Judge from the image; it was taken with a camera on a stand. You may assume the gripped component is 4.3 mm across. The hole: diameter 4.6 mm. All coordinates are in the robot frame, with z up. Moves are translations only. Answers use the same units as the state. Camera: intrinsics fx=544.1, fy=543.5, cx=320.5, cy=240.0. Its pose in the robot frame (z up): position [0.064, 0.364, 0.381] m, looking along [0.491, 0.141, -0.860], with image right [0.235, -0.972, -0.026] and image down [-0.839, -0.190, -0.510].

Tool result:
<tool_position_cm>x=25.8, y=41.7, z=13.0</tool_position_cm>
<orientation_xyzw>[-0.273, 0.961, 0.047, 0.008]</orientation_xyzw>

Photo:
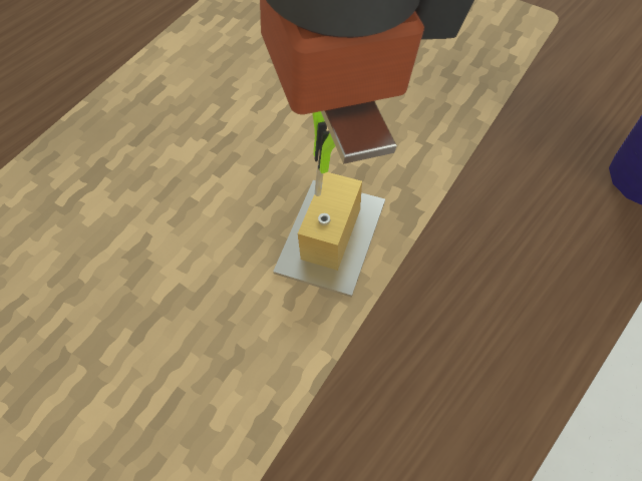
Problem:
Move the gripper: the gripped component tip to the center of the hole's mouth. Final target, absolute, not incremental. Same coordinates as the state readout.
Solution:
x=26.0, y=41.4, z=10.2

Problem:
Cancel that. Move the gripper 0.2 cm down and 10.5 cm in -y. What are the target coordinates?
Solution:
x=25.8, y=31.2, z=12.8

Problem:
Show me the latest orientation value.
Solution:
[-0.273, 0.961, 0.047, 0.008]
